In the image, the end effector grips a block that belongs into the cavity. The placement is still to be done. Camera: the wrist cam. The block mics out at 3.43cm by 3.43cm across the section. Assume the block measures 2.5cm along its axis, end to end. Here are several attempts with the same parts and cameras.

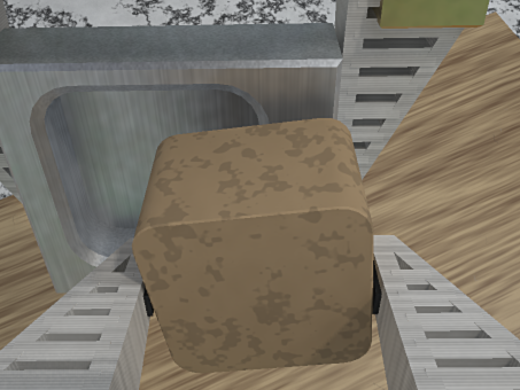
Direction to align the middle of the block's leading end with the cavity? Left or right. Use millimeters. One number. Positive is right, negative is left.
-19.6
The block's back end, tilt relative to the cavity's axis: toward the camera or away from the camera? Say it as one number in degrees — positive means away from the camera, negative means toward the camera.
0
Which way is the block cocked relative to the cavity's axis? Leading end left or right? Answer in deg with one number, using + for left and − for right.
0
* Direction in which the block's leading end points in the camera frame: [0.01, -0.68, 0.73]

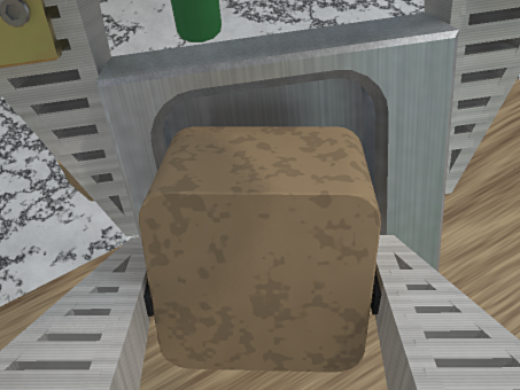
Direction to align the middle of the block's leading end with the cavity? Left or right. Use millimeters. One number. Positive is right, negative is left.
2.7
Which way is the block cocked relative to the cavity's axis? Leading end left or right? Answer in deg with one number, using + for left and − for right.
-7
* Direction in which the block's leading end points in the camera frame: [0.05, -0.57, 0.82]

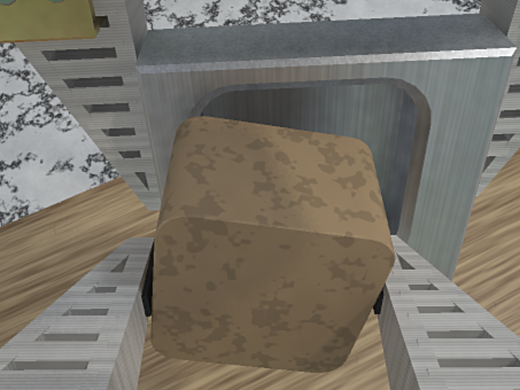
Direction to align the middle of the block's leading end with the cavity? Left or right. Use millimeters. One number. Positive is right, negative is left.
8.6
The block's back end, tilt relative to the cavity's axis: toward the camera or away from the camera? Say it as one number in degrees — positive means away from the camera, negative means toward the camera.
4
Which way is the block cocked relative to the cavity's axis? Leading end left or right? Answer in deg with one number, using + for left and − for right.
-2
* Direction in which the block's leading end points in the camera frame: [0.01, -0.72, 0.69]

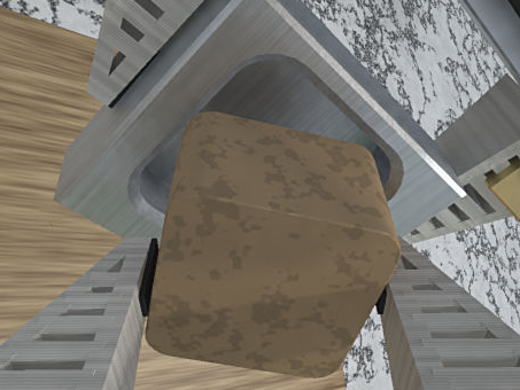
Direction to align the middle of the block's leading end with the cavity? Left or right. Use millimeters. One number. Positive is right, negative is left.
1.4
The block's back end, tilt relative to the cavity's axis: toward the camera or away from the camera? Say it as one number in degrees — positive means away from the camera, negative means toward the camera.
-6
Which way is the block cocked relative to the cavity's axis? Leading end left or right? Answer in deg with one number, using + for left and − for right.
-5
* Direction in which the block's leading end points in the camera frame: [0.01, -0.66, 0.75]

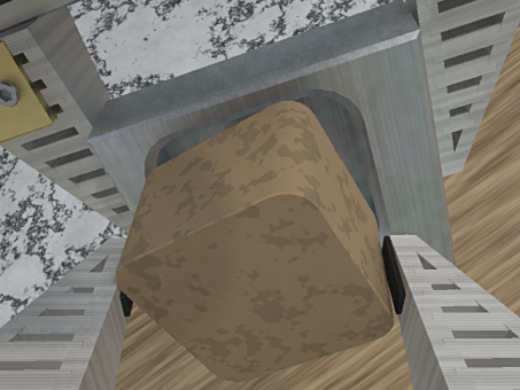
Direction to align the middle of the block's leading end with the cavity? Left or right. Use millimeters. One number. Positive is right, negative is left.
1.7
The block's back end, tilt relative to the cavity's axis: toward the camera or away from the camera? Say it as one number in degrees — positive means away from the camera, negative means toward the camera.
2
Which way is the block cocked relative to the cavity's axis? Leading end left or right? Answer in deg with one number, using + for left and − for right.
-1
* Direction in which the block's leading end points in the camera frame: [0.05, -0.69, 0.72]
